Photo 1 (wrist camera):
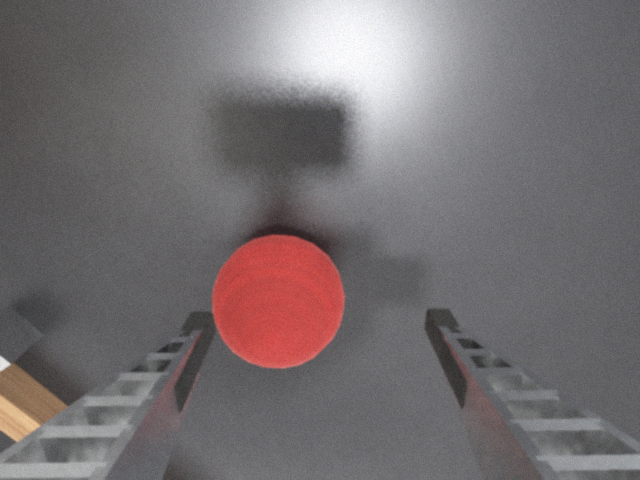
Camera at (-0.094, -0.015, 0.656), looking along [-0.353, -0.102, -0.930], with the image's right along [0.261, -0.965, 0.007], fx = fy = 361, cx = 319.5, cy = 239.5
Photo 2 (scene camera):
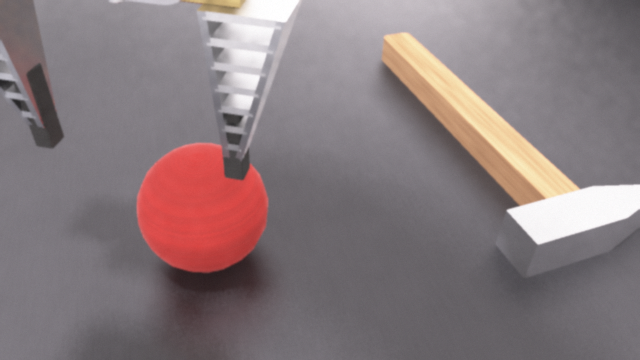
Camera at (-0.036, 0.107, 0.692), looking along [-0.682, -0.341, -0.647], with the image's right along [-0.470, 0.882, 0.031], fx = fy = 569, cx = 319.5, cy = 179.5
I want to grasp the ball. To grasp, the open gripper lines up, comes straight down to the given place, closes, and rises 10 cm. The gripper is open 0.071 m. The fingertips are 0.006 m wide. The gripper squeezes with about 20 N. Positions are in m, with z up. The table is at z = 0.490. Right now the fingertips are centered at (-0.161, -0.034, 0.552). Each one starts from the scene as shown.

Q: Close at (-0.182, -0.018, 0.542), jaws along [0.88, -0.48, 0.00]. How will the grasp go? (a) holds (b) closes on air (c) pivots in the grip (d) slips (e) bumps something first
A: d

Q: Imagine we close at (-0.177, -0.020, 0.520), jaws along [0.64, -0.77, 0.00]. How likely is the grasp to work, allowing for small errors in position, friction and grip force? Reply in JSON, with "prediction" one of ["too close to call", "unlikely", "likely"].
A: {"prediction": "likely"}

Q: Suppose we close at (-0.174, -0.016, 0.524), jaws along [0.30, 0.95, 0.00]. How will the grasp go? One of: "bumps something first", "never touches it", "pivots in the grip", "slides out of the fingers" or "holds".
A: holds

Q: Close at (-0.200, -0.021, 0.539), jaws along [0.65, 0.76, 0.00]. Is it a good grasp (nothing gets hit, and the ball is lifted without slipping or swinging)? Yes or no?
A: No

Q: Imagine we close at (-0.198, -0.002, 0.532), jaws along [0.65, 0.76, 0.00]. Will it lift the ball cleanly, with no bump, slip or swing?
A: No

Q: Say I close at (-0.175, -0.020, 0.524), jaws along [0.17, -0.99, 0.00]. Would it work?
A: Yes
